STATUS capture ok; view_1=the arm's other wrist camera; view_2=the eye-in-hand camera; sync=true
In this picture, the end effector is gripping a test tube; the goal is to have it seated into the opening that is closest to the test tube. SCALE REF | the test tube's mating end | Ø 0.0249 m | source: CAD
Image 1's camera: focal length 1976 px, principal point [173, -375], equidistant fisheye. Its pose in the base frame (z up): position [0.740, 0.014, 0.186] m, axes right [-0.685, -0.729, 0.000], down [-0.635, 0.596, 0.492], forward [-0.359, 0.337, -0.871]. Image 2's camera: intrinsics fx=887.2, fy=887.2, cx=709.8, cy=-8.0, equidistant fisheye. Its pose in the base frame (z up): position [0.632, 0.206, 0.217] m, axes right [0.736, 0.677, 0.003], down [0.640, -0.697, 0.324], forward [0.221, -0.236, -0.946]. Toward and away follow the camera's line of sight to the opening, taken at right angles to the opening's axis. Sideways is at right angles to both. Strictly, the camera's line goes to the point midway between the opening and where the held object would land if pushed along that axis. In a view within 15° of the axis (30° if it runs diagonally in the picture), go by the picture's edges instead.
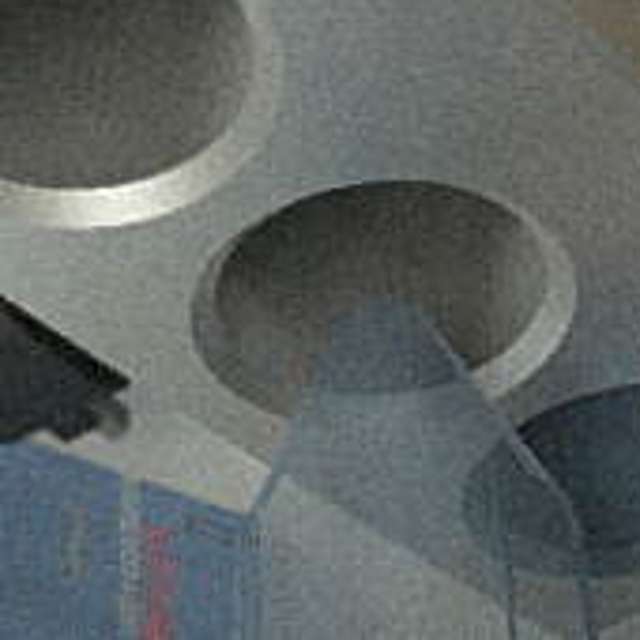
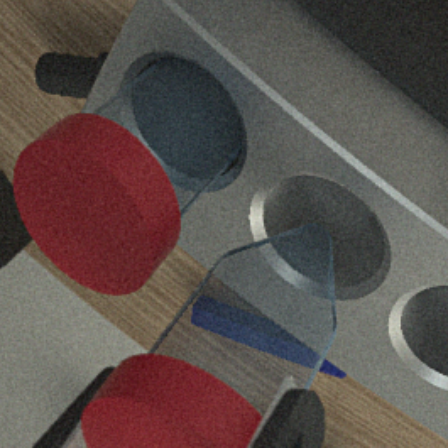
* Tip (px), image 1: [383, 321]
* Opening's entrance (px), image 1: [383, 313]
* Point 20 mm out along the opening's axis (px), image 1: [404, 519]
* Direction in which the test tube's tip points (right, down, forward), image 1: [0.00, -0.50, 0.87]
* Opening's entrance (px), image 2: [318, 238]
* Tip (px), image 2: [317, 236]
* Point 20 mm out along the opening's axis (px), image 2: [279, 300]
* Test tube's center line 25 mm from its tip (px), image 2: [266, 314]
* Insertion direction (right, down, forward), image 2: [0.00, -0.32, 0.95]
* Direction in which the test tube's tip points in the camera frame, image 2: [0.00, -0.32, 0.95]
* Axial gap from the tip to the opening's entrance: 0.2 mm
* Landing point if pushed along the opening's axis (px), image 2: [317, 235]
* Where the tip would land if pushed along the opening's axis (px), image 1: [383, 319]
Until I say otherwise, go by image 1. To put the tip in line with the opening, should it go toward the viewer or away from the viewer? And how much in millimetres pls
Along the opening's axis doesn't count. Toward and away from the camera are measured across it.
0.7 mm toward
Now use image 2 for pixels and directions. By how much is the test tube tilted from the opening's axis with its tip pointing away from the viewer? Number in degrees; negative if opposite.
0
